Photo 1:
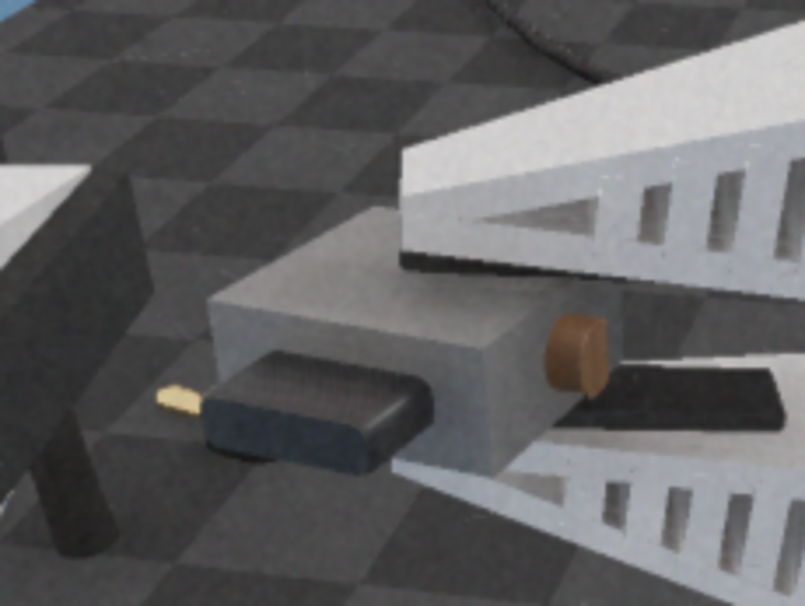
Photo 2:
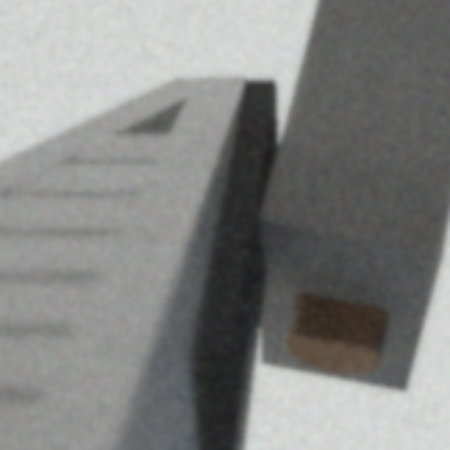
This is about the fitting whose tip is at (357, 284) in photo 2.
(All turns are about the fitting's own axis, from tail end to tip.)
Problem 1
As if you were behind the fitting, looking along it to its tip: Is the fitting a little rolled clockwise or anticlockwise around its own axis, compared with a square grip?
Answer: Clockwise

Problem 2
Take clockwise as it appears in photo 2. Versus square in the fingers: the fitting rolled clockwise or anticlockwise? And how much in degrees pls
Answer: Clockwise, 11°

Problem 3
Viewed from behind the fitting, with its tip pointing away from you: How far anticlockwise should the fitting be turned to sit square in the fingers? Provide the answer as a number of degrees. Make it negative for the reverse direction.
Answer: 11

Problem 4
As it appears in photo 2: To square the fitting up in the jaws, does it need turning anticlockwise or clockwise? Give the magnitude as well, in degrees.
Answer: Anticlockwise, 11°
